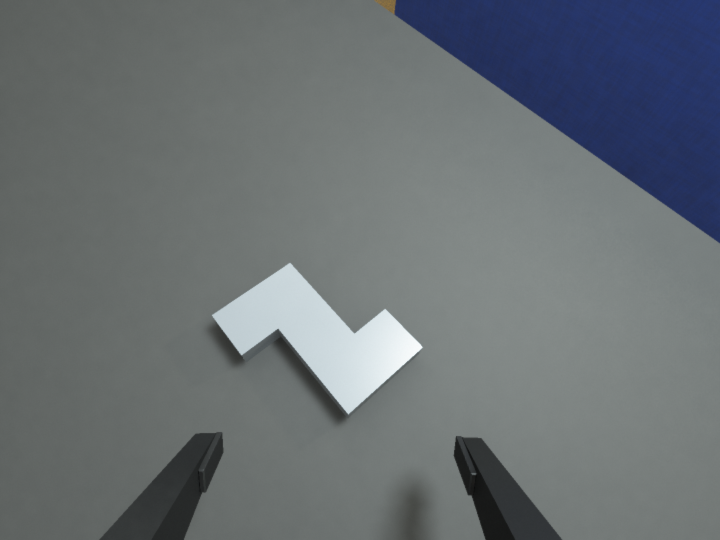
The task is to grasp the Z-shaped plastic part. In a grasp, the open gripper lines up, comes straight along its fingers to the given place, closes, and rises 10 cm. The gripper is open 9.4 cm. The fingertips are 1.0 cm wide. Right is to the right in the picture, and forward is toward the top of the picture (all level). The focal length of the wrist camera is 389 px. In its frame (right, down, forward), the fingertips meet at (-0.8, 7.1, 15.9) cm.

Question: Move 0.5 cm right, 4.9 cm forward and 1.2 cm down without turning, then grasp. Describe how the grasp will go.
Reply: The fingers miss it, and close on air.

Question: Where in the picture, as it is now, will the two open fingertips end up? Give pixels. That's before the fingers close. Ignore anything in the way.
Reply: (256, 337) and (445, 341)

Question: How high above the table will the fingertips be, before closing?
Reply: 2.8 cm

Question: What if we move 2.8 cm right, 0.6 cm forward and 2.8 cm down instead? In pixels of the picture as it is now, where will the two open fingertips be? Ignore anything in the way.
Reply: (299, 435) and (494, 439)

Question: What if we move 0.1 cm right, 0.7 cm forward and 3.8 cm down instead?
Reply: (248, 436) and (436, 439)

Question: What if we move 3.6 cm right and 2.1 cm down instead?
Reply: (315, 447) and (519, 450)

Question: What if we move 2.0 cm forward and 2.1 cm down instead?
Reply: (242, 401) and (438, 405)

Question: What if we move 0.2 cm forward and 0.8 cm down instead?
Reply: (229, 439) and (449, 443)
